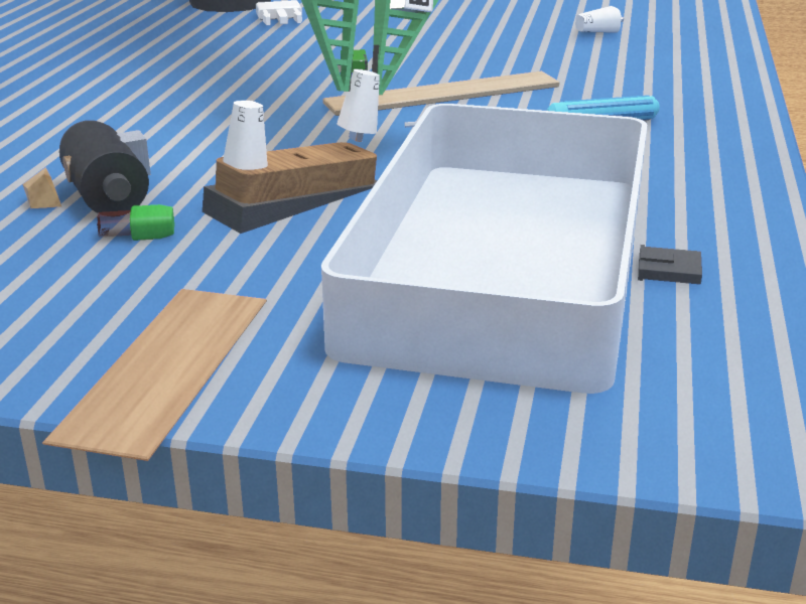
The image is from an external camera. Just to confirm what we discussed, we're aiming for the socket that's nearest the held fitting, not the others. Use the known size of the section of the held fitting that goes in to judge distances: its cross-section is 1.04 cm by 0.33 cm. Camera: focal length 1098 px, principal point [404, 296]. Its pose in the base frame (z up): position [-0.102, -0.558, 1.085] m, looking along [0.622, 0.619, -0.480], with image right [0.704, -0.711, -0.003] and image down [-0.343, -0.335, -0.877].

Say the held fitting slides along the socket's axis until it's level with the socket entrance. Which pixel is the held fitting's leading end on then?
[353, 150]

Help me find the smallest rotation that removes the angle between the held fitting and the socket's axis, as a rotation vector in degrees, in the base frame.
[-1, -6, 0]

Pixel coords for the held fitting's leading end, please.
[354, 139]

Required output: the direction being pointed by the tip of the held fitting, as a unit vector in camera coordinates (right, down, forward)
[-0.19, 0.93, 0.32]

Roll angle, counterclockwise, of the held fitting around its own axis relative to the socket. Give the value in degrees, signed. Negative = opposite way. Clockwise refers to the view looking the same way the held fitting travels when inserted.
-12

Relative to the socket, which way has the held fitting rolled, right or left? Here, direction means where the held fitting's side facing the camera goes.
left

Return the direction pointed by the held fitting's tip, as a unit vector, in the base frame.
[-0.25, 0.02, -0.97]

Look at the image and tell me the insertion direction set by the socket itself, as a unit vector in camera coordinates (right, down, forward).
[-0.11, 0.91, 0.39]

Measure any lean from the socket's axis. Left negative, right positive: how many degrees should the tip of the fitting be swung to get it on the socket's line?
5°

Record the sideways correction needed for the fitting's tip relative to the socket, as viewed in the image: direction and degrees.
Right, 5°

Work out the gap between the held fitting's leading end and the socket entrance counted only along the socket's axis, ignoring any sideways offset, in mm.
5.9 mm

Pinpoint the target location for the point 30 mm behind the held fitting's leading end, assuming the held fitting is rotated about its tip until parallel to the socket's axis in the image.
[360, 81]

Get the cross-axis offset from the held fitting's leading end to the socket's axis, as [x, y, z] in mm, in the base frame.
[0.7, 2.7, -0.1]

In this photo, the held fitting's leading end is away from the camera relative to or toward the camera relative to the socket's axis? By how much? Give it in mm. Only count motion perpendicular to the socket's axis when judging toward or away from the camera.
toward, 2.4 mm
